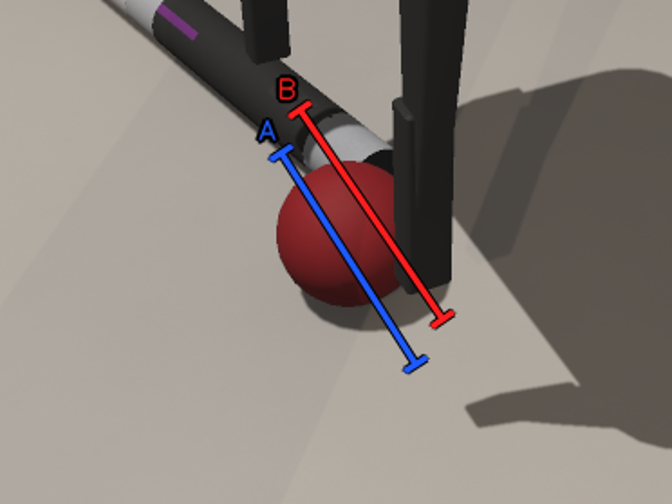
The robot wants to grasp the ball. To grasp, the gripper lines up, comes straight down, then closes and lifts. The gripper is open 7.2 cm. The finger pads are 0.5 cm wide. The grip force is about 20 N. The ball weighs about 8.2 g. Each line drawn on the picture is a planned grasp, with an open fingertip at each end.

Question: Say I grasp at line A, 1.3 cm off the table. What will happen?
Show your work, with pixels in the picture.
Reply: Open fingertips: (281, 152) and (415, 364)
Way in: clear.
The fingers overlap it by 1.7 cm from their tips.
Width at the pads: 2.9 cm
Once gripped, the pads press on it head-on.
Weight: about 8.2 g
Center of mass: (349, 234), 0.2 cm horizontally from the middle of where it's gripped
The pads can hold that.
Answer: It's held firmly, and lifts cleanly.
